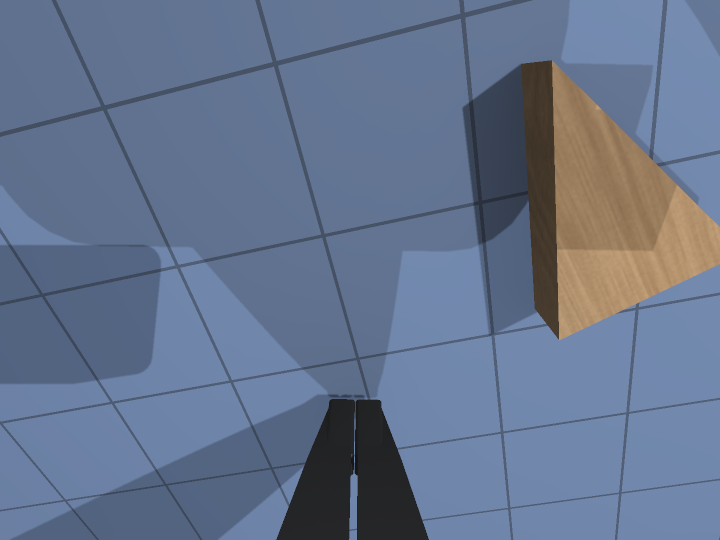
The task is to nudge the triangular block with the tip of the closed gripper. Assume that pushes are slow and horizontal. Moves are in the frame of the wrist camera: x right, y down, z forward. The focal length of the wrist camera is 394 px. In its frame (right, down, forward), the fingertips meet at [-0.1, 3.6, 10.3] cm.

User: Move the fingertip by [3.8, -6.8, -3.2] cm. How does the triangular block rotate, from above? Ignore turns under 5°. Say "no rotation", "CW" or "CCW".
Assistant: CW

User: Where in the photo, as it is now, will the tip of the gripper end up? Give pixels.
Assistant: [563, 90]

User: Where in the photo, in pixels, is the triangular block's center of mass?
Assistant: [601, 221]

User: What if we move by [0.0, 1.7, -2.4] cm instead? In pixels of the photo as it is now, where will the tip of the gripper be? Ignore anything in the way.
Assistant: [353, 534]
